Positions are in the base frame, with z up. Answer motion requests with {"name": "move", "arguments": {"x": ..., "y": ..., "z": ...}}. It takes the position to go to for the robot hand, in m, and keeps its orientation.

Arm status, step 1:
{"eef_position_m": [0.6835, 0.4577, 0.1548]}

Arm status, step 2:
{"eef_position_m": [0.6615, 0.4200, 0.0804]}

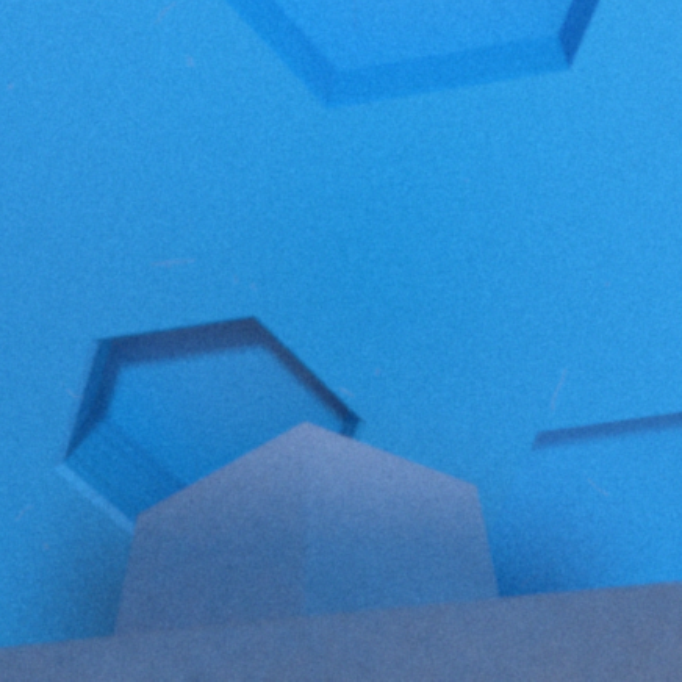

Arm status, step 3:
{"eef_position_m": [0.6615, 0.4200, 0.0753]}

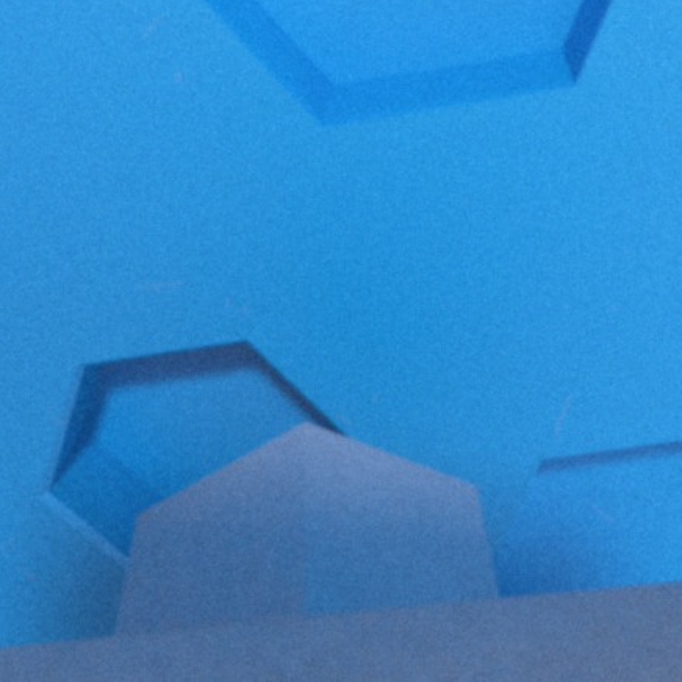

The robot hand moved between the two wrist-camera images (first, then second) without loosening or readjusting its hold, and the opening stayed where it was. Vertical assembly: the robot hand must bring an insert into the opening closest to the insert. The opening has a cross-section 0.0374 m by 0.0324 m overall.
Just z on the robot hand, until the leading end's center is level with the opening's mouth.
{"name": "move", "arguments": {"x": 0.6615, "y": 0.4200, "z": 0.0544}}

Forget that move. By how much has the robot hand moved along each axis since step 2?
[0.0000, 0.0000, -0.0051]

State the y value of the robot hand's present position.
0.4200 m
